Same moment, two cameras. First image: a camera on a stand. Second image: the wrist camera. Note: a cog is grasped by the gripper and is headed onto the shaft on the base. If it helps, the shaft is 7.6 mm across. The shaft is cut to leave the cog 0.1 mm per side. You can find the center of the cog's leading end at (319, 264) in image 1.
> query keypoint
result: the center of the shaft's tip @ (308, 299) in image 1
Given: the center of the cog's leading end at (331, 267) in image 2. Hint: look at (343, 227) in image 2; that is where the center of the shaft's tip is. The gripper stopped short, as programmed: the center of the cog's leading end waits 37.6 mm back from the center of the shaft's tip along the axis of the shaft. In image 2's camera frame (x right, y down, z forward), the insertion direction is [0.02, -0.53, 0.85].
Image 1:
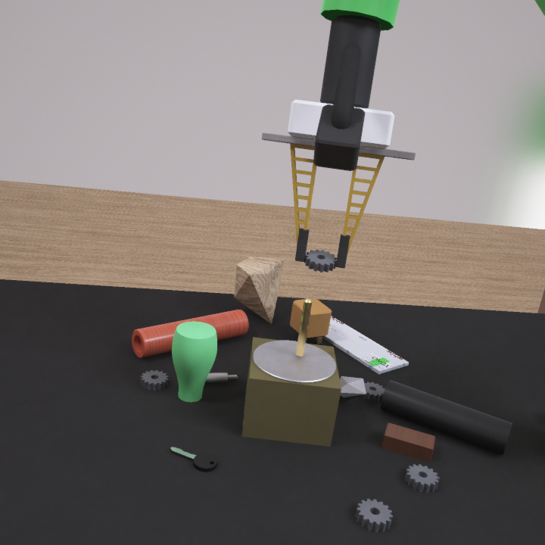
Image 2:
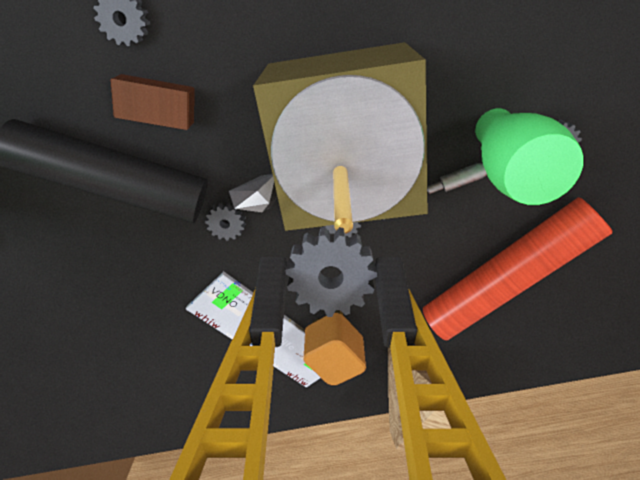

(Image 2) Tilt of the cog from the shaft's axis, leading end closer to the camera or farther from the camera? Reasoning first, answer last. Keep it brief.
If it were straight, the cog would be seen about 36° from end-on
It's seen about 25° from end-on
Its rear end leans 36 - 25 = 11° closer to the camera, so its leading end points farther from the camera
Answer: farther
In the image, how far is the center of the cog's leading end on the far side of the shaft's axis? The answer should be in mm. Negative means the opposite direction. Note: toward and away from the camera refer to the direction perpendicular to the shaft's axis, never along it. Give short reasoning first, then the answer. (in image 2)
Image 2: leading end at (331, 267), shaft at (343, 227)
Image 1: leading end at (319, 264), shaft at (308, 299)
Let g be the gap along the axis, d the offset away from image 2's camera, and s the offset to the right in image 2
s ≈ -5.0 mm
In image 2 it looks 12.2 mm out along the axis: 0.51 g + 0.86 d + 0.03 s = 12.2
In image 1 it looks 32.0 mm out along the axis: 0.93 g + 0.37 d - 0.01 s = 32.0
Solving: g = 37.5 mm, d = -7.9 mm
Answer: -7.9
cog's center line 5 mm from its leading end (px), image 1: (320, 259)
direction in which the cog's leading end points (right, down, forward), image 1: [-0.12, 0.86, 0.50]
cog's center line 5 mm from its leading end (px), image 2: (330, 274)
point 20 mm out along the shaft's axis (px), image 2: (345, 255)
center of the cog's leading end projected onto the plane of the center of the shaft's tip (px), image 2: (330, 211)
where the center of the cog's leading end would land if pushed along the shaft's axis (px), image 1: (313, 303)
